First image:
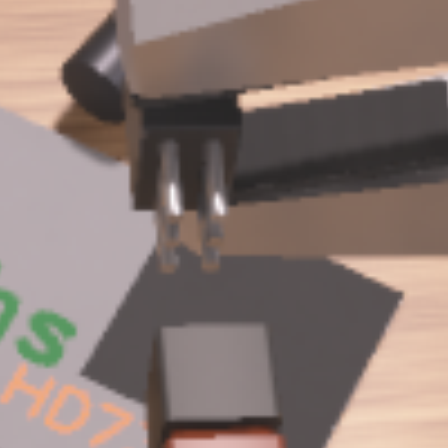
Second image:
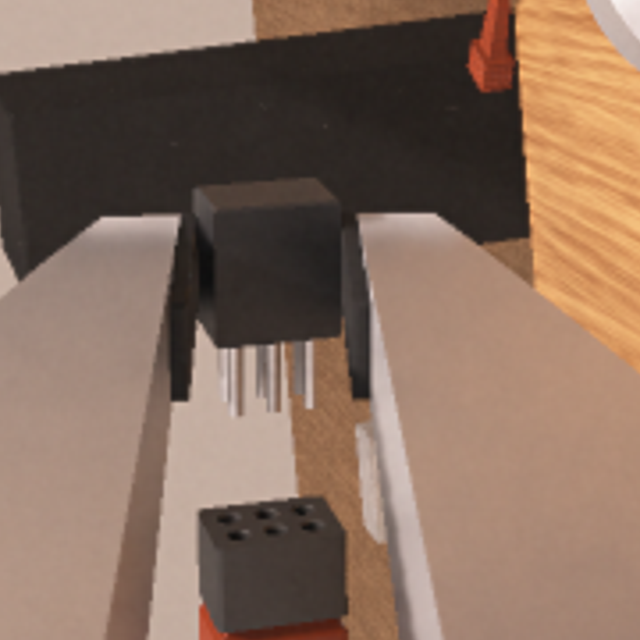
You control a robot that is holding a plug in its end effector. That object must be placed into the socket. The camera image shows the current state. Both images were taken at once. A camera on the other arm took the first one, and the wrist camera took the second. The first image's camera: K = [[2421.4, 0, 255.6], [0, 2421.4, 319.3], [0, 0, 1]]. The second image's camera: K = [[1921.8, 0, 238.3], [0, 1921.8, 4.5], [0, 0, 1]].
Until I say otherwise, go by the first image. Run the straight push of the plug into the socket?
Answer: Yes. It's lined up and straight, so slide it straight in.
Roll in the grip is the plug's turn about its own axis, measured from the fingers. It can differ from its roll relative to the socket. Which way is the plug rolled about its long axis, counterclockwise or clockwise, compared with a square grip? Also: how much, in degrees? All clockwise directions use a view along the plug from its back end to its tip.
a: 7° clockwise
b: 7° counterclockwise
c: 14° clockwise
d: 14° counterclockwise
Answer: d
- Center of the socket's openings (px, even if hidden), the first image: [206, 367]
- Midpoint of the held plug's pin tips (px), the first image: [193, 243]
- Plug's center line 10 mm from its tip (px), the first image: [183, 141]
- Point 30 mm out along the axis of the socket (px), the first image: [174, 58]
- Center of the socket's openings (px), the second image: [271, 521]
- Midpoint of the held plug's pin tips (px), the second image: [269, 402]
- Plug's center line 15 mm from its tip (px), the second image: [267, 244]
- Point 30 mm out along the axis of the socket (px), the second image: [266, 206]
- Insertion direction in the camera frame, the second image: [0.02, 0.98, 0.18]
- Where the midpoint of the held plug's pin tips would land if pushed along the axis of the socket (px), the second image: [270, 521]
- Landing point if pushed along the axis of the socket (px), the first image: [206, 367]
